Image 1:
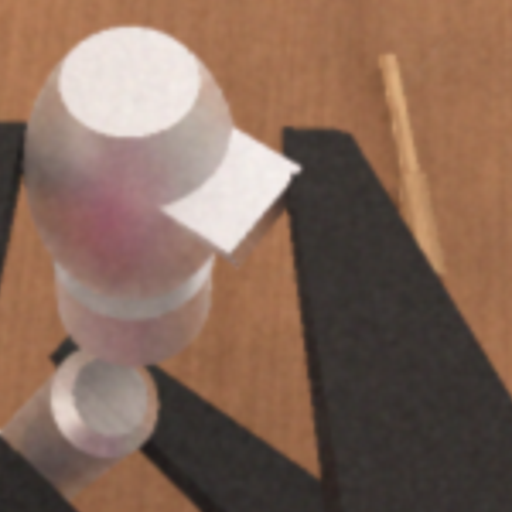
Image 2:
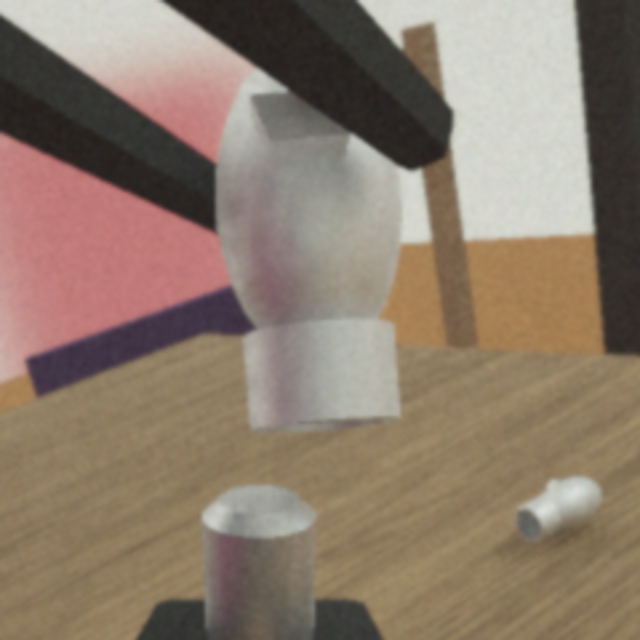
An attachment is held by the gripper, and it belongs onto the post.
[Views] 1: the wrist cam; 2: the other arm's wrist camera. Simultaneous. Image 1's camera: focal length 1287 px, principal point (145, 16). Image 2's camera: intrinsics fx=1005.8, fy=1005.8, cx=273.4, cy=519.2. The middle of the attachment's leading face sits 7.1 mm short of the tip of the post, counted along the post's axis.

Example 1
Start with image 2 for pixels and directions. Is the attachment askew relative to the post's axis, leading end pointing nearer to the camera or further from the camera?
nearer

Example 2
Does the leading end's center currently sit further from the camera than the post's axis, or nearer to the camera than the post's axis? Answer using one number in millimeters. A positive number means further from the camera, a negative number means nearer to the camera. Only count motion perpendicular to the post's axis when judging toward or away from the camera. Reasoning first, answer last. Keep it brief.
Image 2: leading end at (325, 426), post at (259, 499)
Image 1: leading end at (133, 297), post at (110, 395)
Let g be the gap along the axis, d the offset away from image 2's camera, and s the offset to the right in image 2
s ≈ 7.7 mm
In image 2 it looks 8.6 mm out along the axis: 0.93 g + 0.36 d - 0.01 s = 8.6
In image 1 it looks -6.5 mm across the axis (down is positive): -1.0 d - 0.1 s = -6.5
Solving: g = 7.1 mm, d = 5.7 mm
Answer: 5.7

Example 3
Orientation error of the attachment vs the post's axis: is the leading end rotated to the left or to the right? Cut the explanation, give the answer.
right
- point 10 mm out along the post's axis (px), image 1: (137, 371)
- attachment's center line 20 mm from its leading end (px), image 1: (131, 202)
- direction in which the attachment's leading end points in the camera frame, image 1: [0.00, 0.66, 0.75]
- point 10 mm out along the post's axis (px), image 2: (258, 416)
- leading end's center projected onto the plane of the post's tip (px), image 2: (324, 482)
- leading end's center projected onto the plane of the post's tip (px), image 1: (115, 316)

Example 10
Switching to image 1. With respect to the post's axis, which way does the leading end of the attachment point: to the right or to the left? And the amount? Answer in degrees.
19 degrees right

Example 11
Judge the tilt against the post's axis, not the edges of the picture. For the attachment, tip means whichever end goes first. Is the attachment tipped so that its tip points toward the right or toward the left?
Its tip points toward the right.
